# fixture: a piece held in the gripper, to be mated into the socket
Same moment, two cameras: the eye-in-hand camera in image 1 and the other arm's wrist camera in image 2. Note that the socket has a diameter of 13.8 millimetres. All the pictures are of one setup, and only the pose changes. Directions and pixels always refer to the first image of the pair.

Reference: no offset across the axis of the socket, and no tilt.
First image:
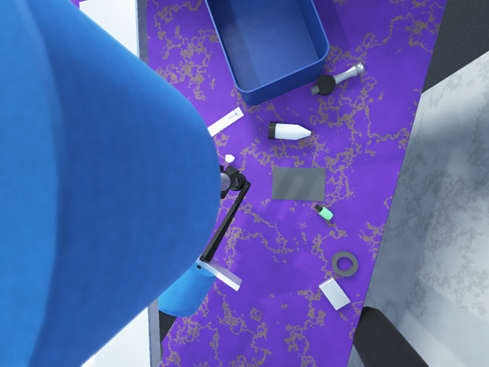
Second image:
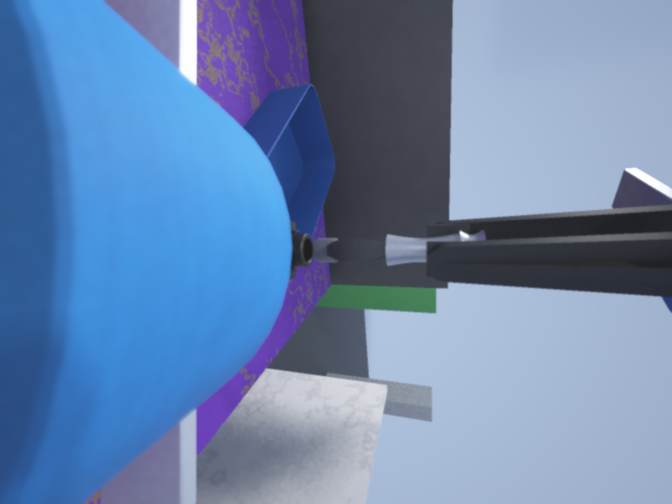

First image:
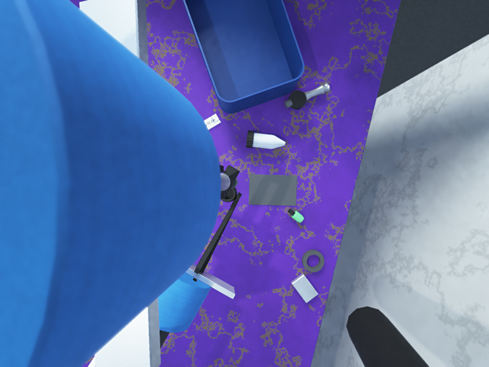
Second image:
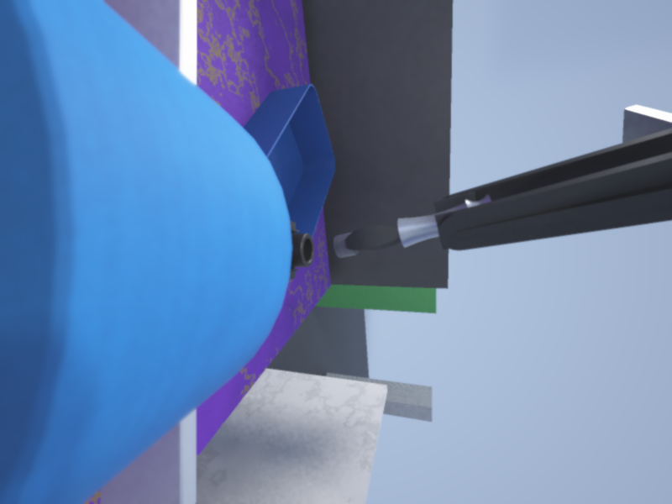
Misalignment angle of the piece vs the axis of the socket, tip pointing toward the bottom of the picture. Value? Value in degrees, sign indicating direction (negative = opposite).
1
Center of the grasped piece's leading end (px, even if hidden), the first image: x=232, y=181
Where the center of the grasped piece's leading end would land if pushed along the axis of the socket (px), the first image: x=232, y=181
